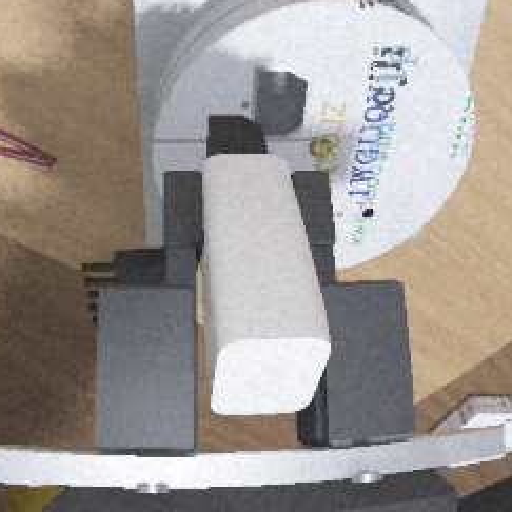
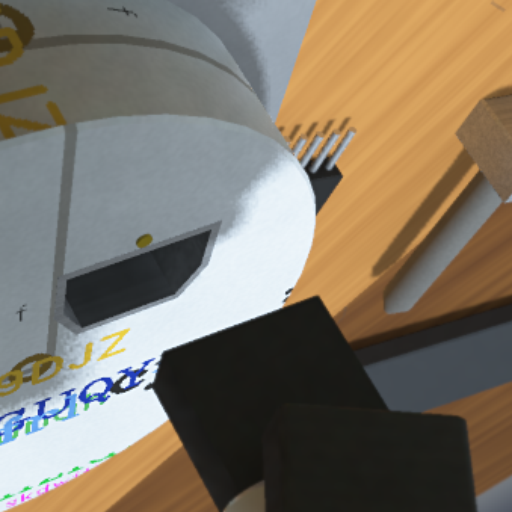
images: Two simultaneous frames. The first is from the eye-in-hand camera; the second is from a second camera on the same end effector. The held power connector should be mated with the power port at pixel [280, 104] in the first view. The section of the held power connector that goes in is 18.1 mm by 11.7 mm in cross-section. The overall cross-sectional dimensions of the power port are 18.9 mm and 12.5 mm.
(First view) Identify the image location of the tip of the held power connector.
(232, 148)
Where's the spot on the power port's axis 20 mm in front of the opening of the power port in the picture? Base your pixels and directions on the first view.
(296, 151)
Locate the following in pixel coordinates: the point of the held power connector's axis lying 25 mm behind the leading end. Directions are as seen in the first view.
(245, 226)
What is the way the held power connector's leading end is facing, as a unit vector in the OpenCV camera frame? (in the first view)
[0.02, -0.64, 0.77]
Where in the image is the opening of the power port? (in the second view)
(134, 283)
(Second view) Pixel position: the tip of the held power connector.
(228, 351)
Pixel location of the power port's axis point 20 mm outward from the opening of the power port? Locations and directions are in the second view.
(210, 420)
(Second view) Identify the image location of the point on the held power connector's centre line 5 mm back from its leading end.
(251, 390)
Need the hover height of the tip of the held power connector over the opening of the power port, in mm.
19
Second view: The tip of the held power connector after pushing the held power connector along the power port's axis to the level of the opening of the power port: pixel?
(149, 212)
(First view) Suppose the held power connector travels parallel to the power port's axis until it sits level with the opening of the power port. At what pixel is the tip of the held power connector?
(224, 104)
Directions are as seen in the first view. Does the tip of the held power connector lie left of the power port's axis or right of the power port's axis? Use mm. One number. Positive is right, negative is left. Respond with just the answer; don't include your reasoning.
-14
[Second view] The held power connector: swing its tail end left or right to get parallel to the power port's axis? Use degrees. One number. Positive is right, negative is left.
0.0
